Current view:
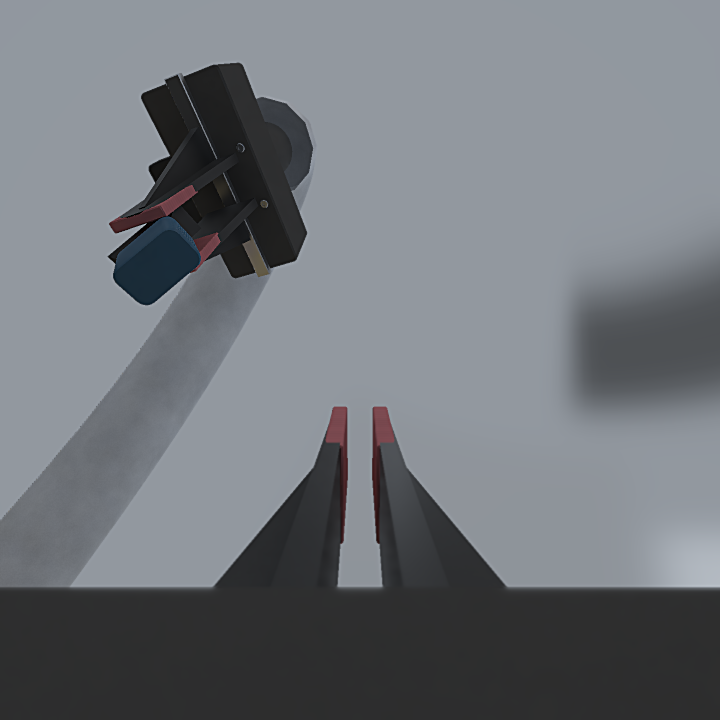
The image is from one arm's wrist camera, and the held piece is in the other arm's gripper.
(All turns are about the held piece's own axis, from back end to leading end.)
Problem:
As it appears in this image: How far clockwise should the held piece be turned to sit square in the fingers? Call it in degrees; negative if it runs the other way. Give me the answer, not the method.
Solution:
+16

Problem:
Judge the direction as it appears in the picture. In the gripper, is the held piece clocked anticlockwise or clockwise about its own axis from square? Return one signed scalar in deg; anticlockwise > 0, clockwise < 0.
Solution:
+16

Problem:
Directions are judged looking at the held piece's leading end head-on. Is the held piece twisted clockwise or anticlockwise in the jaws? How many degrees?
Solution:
Anticlockwise, 16°

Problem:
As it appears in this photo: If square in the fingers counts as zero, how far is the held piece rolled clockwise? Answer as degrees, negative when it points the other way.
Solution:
-16
